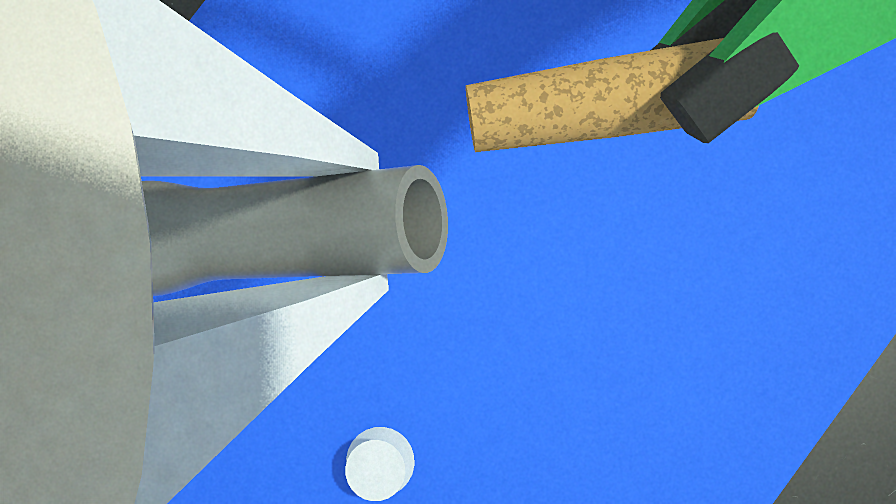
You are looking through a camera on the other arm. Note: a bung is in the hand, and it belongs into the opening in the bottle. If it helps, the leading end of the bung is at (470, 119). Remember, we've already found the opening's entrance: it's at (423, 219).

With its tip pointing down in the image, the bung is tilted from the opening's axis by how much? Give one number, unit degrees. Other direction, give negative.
2

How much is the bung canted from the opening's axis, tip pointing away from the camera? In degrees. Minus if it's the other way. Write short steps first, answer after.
If it were straight, the bung would be seen about 66° from end-on
It's seen about 93° from end-on
Its back end leans 93 - 66 = 27° farther from the camera, so its tip points closer to the camera
=> -27

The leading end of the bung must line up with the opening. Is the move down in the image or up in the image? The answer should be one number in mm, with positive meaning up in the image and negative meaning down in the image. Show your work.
Tip at (470, 119), opening at (423, 219)
Gap along the axis ≈ 9.1 mm
Pushed straight in, it lands at (419, 126)
Its miss has a component of 92.7 px up in the image
Scale that way ≈ 6.27 px/mm
Offset = 92.7 / 6.27 = 14.8 mm
=> -14.8

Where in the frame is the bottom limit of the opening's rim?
(427, 258)

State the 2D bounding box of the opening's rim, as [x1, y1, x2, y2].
[402, 179, 442, 259]

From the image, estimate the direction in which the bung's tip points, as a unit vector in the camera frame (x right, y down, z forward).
[-0.99, 0.15, 0.01]

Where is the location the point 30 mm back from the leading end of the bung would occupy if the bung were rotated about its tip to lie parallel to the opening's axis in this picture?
(670, 91)

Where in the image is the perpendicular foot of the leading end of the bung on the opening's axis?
(474, 215)
